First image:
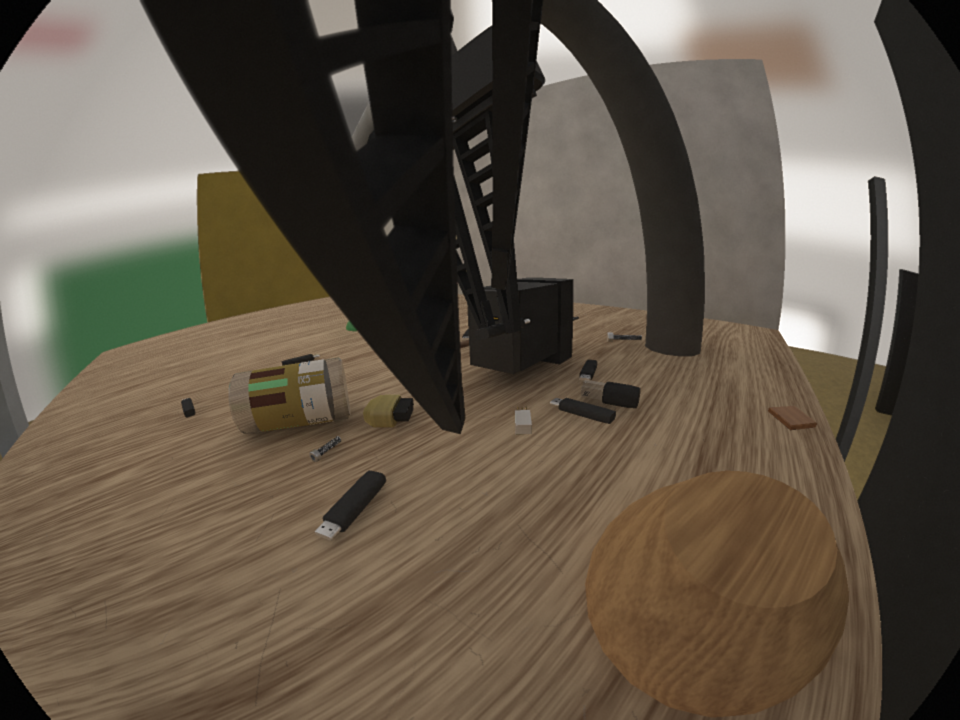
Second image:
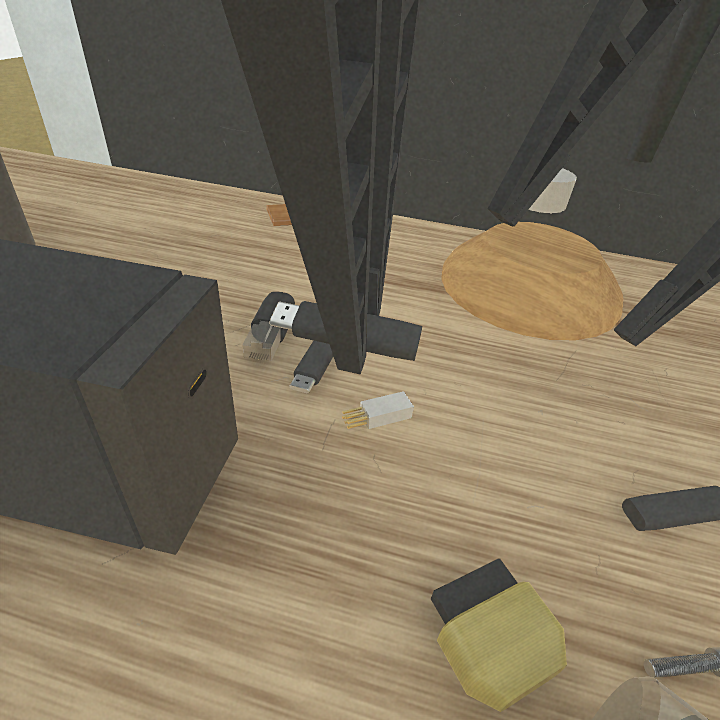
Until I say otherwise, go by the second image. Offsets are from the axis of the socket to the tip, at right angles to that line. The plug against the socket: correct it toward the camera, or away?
toward the camera
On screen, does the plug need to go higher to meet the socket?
No
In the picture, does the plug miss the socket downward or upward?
It misses upward in the picture.
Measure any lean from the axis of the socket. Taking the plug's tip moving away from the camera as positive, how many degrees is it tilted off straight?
2.0°
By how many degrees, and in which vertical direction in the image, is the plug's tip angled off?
1.6° up
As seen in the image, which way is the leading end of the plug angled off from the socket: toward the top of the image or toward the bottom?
top
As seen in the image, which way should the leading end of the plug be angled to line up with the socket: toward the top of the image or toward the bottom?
bottom
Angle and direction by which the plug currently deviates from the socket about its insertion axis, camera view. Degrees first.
16.9° counterclockwise
